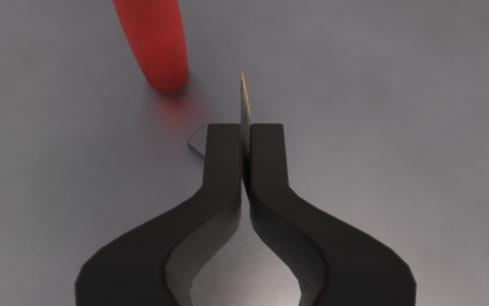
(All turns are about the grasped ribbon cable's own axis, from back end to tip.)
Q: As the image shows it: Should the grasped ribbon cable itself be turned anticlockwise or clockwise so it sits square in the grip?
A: Clockwise
